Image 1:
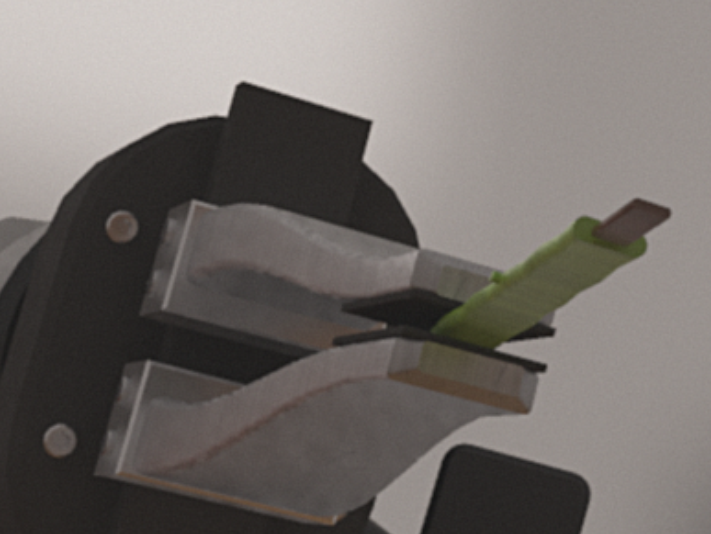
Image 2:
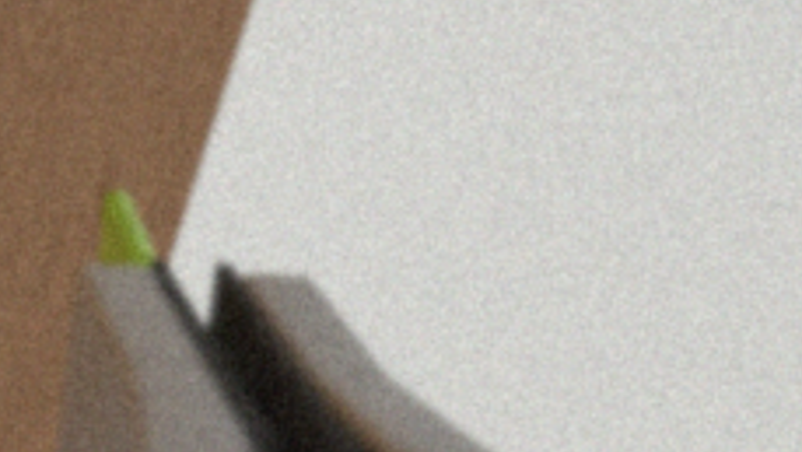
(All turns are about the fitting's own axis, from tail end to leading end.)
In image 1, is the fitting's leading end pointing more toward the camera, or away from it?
Toward

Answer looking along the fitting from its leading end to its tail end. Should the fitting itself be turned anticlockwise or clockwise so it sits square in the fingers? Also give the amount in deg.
3 degrees anticlockwise

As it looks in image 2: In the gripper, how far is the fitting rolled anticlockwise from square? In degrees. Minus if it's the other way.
+3

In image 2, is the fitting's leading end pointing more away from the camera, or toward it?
Away
